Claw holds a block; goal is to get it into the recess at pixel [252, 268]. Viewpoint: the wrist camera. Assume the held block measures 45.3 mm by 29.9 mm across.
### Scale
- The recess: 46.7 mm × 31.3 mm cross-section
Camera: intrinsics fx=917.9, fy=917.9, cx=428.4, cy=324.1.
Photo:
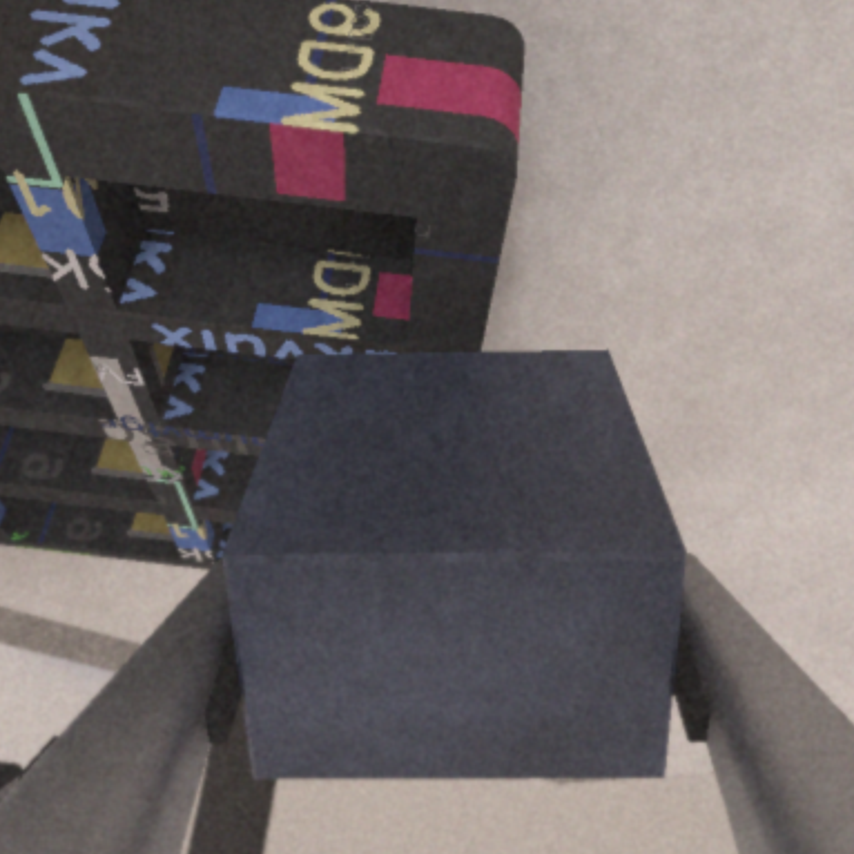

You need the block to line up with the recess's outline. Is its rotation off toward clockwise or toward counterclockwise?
It's off toward counterclockwise.
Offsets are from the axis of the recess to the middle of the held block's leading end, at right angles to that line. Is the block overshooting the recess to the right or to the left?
right
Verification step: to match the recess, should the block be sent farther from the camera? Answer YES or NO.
NO
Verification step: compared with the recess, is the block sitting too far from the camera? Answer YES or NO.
YES
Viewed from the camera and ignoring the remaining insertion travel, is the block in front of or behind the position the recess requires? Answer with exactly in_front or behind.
behind
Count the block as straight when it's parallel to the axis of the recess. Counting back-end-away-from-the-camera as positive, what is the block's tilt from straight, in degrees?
-33 degrees
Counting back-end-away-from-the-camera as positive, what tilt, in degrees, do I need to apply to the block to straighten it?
33 degrees
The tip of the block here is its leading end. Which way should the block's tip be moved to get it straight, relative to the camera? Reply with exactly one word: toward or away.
toward
